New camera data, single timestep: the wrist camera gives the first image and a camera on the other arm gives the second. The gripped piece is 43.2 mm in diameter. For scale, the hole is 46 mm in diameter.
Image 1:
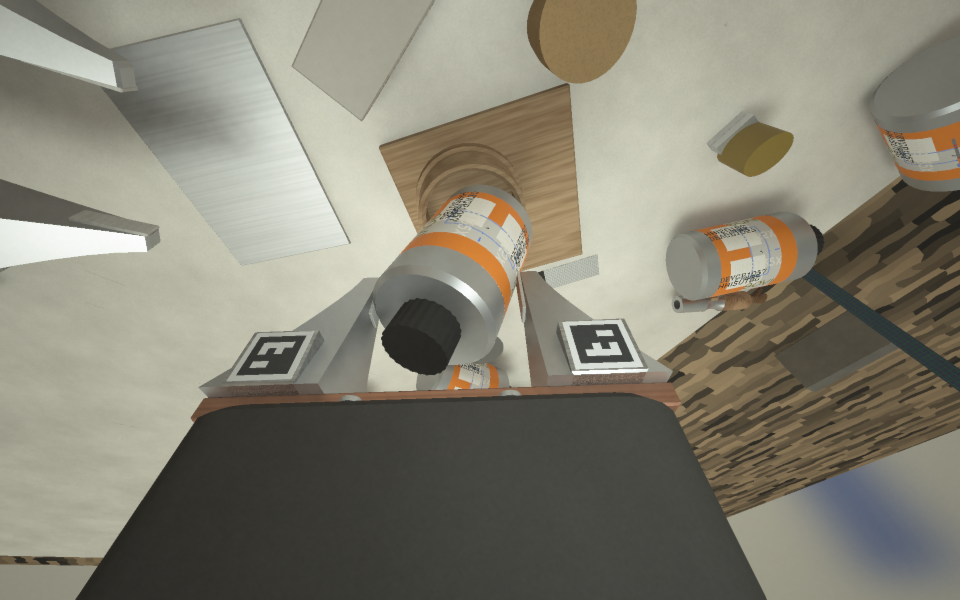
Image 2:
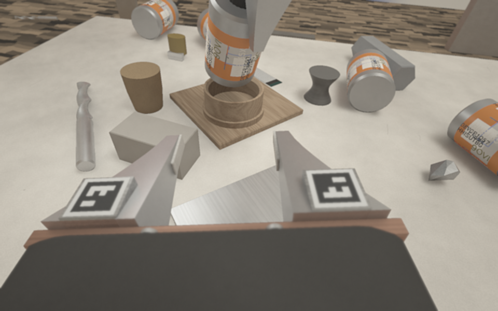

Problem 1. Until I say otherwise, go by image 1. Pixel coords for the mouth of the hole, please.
(472, 219)
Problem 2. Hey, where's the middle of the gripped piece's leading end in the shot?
(486, 229)
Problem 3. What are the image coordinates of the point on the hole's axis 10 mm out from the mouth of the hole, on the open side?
(474, 229)
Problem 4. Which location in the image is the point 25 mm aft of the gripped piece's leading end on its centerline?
(469, 258)
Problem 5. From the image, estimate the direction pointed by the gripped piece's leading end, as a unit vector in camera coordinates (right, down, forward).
[0.30, -0.63, 0.71]
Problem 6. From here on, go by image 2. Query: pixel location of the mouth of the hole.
(234, 86)
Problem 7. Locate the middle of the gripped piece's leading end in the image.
(229, 68)
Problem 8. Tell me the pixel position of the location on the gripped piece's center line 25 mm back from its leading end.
(234, 45)
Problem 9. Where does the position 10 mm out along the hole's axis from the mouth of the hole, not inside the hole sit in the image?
(234, 76)
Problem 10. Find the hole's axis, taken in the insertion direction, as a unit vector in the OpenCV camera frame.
[-0.06, 0.73, 0.69]
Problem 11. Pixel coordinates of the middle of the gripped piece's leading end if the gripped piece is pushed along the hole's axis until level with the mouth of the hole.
(229, 84)
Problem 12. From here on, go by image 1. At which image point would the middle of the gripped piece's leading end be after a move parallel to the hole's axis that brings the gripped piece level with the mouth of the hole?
(482, 214)
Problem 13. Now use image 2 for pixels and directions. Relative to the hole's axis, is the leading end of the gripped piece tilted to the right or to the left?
left
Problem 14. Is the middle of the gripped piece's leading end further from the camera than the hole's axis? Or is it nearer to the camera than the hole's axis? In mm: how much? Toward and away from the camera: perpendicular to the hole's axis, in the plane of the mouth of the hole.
4.0 mm further
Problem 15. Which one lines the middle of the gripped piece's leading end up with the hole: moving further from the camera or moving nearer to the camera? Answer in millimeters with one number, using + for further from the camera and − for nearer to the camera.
-4.0
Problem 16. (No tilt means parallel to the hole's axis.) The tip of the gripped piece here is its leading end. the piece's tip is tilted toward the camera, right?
no
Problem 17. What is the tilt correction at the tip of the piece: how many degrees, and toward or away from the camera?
22° toward the camera
